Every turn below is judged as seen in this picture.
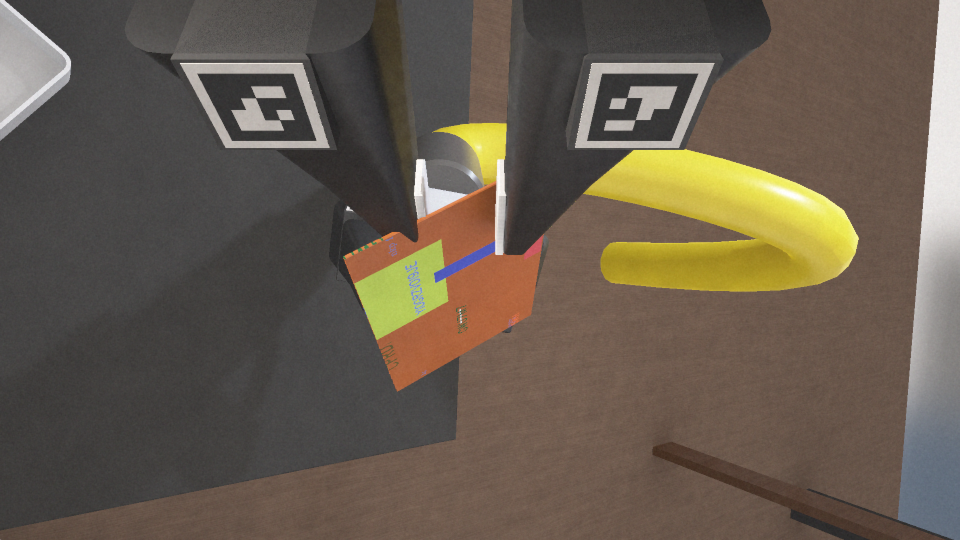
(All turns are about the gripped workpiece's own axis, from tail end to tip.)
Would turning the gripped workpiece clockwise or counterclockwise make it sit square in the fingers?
Clockwise

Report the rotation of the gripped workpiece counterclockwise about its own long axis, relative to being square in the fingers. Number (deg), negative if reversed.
+32
